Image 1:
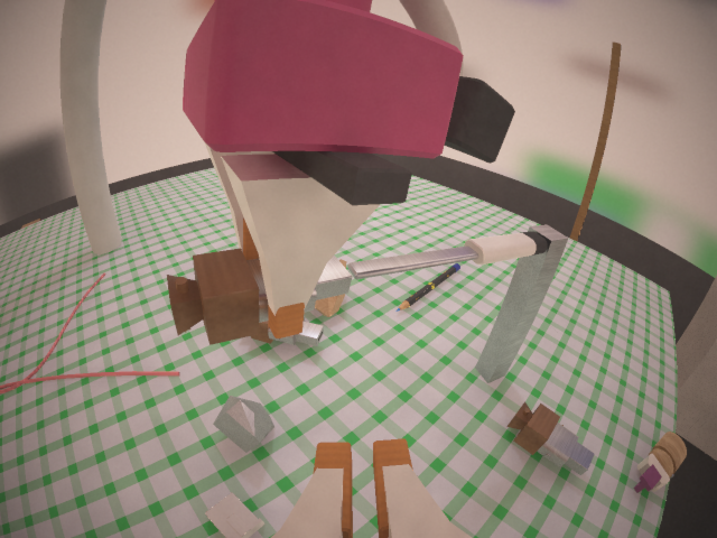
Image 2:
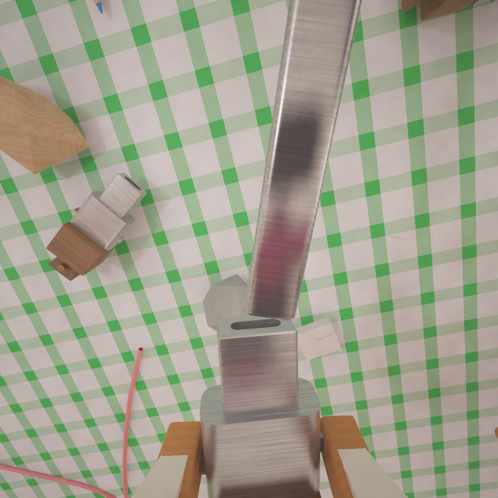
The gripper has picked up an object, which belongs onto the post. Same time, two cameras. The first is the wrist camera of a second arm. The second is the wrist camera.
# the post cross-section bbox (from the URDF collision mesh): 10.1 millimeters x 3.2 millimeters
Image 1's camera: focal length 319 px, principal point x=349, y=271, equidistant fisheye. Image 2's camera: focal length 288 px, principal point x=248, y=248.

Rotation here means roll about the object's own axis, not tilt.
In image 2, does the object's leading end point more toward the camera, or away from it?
toward
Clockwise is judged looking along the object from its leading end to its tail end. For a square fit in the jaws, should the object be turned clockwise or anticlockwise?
clockwise
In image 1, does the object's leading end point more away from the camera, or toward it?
away
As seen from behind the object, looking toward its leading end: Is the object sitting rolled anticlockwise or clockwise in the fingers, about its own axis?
clockwise
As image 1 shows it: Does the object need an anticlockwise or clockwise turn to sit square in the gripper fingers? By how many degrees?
anticlockwise, 5°
